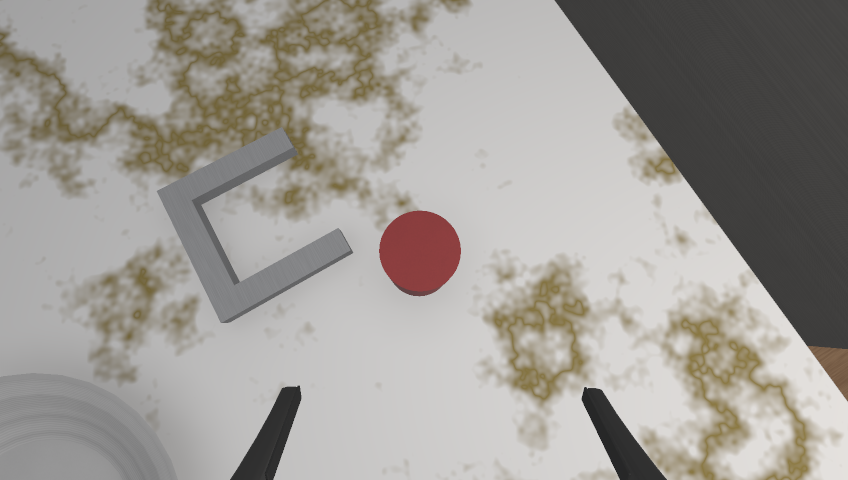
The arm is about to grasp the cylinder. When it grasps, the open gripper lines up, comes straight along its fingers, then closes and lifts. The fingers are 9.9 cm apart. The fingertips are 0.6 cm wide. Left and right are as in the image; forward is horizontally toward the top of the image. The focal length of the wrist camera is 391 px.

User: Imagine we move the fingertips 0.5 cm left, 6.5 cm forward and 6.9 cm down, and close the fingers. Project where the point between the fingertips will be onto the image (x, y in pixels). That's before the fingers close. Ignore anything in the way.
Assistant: (424, 243)

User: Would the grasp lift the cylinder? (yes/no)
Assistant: yes
